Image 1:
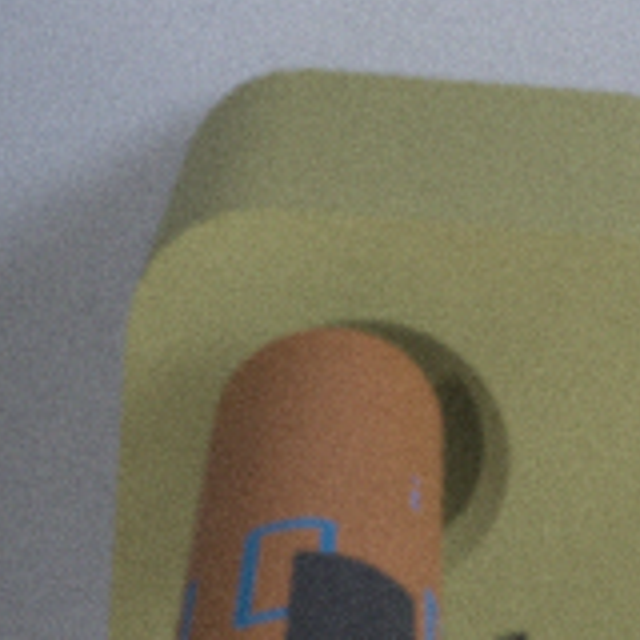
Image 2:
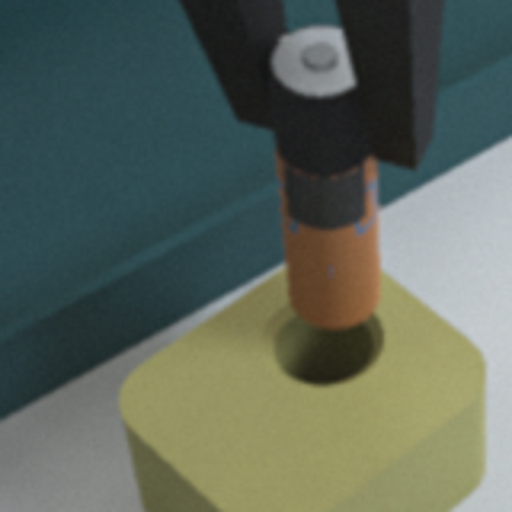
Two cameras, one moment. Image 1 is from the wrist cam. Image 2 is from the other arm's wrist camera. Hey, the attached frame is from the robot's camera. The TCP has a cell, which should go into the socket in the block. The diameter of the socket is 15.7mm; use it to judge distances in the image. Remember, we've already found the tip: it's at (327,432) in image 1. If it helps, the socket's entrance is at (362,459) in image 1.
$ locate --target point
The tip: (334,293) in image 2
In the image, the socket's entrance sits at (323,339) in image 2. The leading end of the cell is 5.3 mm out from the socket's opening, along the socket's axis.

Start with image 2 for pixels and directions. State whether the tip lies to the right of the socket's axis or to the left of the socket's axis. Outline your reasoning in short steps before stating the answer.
Tip at (334,293), socket at (323,339)
Gap along the axis ≈ 5.3 mm
Pushed straight in, it lands at (336,316)
Its miss has a component of 15.8 px to the right
Scale that way ≈ 6.43 px/mm
Offset = 15.8 / 6.43 = 2.5 mm
So: Right

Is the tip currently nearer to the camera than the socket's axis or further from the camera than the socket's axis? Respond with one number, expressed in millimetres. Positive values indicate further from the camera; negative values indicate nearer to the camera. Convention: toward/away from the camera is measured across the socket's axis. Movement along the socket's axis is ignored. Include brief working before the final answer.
Image 2: tip at (334,293), socket at (323,339)
Image 1: tip at (327,432), socket at (362,459)
Let g be the gap along the axis, d the offset away from image 2's camera, and s the offset to the right in image 2
s ≈ 2.5 mm
In image 2 it looks 6.8 mm out along the axis: 0.65 g + 0.76 d = 6.8
In image 1 it looks -1.3 mm out along the axis: 0.5 g - 0.48 d - 0.72 s = -1.3
Solving: g = 5.3 mm, d = 4.4 mm
So: +4.4

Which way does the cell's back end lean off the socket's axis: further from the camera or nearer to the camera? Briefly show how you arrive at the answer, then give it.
Tip at (334,293)
50 mm back along its center line: (320,60)
If it were straight, that would be at (314,48)
The difference has a component of 12.3 px nearer to the camera
At about 5.03 px/mm, that's 12.3 / 5.03 = 2.4 mm
Its back end leans asin(2.4 / 50) = 3° that way, so its tip points further from the camera
So: Nearer

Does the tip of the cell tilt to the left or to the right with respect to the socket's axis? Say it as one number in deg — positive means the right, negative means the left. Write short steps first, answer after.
Tip at (334,293)
50 mm back along its center line: (320,60)
If it were straight, that would be at (314,48)
The difference has a component of 5.3 px to the right
At about 7.44 px/mm, that's 5.3 / 7.44 = 0.7 mm
Its back end leans asin(0.7 / 50) = 1° that way, so its tip points to the left
So: -1

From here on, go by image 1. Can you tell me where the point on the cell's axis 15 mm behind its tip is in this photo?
(314,578)

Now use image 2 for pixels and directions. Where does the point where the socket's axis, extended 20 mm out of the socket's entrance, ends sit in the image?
(314,251)

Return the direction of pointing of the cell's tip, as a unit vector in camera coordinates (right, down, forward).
[-0.02, 0.57, 0.82]

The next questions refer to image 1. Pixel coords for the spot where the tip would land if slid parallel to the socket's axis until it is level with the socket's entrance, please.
(335,388)
